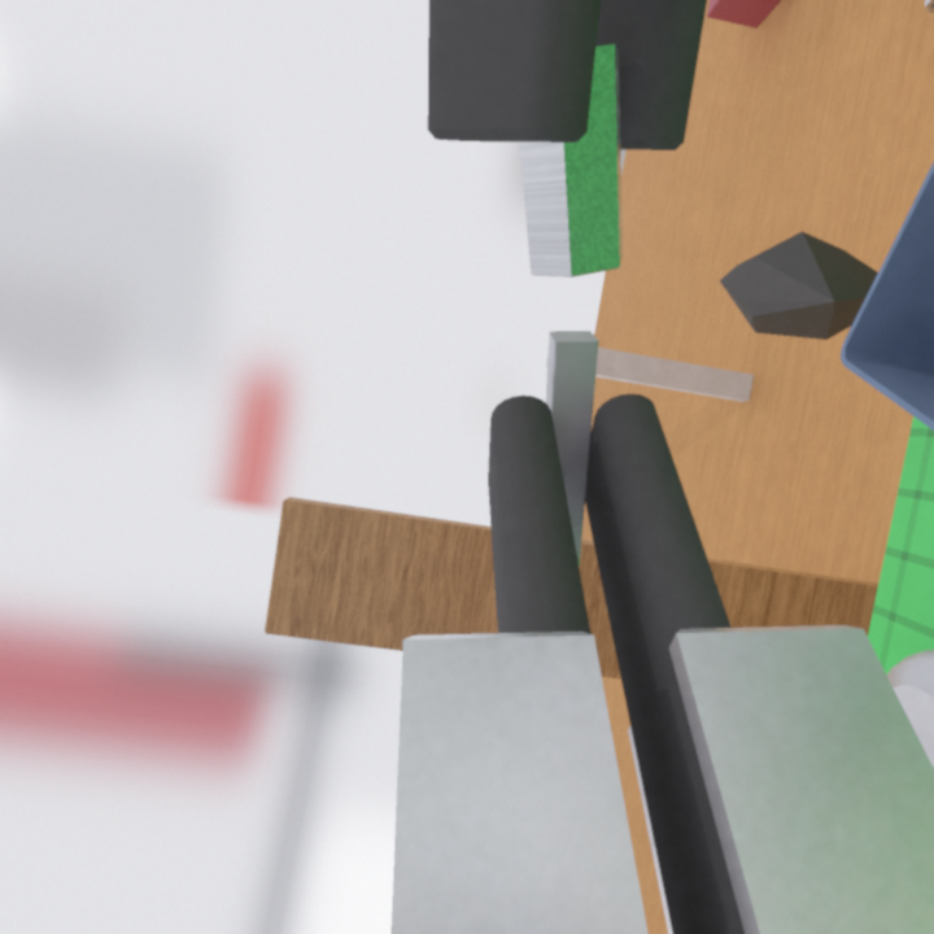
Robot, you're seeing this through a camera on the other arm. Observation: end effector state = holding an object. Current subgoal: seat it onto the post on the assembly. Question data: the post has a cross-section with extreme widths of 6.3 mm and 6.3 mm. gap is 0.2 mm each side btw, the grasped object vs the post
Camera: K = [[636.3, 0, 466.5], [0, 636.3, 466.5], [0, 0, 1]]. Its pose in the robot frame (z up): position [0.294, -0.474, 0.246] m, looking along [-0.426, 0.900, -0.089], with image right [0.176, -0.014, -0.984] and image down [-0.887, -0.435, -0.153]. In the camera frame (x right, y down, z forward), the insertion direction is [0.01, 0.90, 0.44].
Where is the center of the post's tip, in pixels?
[573, 336]
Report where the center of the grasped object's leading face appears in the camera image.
[577, 267]
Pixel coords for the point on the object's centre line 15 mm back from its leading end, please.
[571, 152]
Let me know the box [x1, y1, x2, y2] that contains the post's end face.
[548, 330, 599, 342]
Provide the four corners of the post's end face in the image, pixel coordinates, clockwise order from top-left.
[548, 331], [590, 330], [599, 341], [555, 342]
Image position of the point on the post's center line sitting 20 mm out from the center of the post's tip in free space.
[583, 187]
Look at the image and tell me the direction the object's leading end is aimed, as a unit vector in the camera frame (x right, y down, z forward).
[0.13, 0.89, 0.45]
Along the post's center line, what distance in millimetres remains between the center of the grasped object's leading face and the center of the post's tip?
9 mm
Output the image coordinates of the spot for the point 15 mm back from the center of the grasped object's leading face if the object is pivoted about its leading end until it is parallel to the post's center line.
[585, 151]
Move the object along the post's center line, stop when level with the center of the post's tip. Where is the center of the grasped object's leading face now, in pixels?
[573, 332]
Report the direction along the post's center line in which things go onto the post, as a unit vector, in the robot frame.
[-0.98, 0.00, -0.18]
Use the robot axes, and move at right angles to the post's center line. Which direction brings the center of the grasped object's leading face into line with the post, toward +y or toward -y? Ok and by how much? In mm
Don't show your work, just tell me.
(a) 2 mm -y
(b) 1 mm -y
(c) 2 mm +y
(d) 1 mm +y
a
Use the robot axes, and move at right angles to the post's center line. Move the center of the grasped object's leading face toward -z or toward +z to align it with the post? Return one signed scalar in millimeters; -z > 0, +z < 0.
0
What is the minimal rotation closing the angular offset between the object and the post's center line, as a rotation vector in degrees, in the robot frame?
[0, 7, 1]
